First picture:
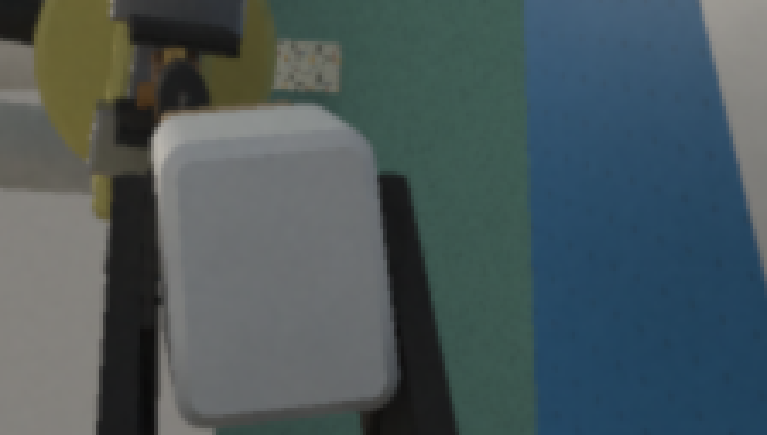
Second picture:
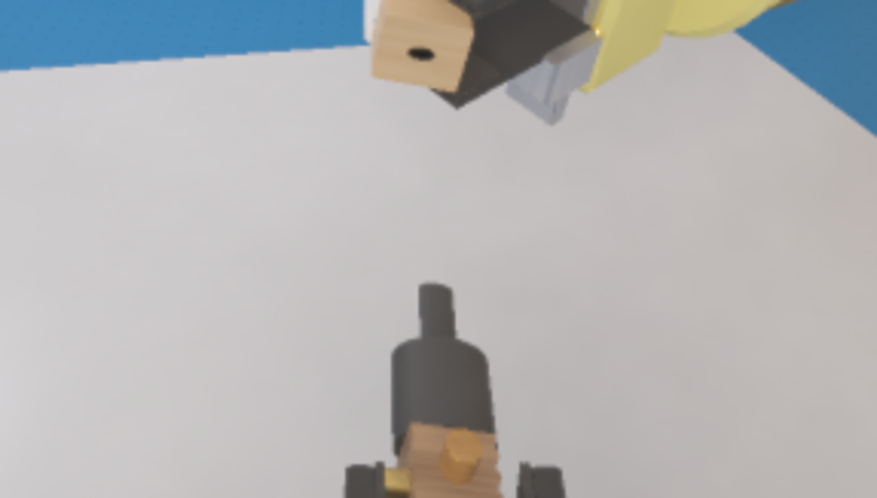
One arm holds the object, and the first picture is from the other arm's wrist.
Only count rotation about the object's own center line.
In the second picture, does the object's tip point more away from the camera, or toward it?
away

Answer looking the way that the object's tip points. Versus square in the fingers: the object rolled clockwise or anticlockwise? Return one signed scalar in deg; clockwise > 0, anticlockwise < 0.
12

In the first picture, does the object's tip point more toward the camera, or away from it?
toward

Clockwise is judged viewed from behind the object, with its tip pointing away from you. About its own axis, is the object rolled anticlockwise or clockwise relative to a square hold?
clockwise
